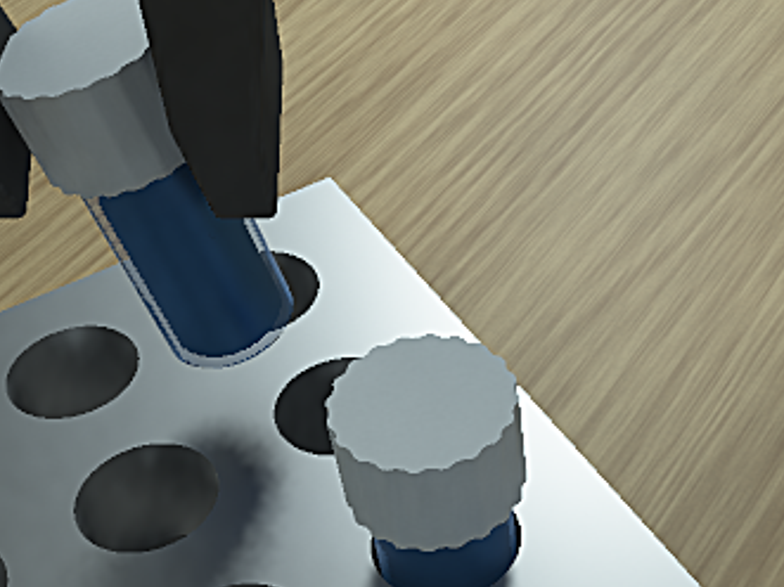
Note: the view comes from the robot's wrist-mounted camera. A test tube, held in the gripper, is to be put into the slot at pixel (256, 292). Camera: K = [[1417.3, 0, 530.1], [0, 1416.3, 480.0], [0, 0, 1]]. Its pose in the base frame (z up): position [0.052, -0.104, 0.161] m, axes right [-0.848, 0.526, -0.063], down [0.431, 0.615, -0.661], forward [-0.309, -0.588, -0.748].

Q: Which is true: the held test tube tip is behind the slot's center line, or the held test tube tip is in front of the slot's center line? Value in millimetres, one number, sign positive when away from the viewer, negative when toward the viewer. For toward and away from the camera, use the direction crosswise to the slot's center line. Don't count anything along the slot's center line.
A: -19
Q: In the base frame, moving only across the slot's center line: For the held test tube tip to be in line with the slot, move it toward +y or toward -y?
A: -y
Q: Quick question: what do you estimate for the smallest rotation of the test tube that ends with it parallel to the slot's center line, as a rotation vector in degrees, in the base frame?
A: [-5, -9, 0]
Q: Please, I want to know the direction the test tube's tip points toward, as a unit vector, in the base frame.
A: [-0.15, 0.09, -0.98]
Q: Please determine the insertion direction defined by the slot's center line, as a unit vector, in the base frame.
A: [0.00, 0.00, -1.00]
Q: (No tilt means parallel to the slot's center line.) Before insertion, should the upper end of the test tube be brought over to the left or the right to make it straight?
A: right
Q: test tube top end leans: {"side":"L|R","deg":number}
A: {"side":"L","deg":9.6}
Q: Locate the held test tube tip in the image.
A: [234, 326]
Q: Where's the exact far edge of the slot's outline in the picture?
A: [244, 254]
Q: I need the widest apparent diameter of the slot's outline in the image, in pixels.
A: 128 px
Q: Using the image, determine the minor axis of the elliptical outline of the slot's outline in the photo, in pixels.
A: 81 px
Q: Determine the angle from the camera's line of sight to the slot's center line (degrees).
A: 50.9°
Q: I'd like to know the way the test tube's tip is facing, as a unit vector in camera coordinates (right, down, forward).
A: [0.24, 0.64, 0.73]
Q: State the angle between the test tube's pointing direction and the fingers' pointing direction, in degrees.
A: 31.9°
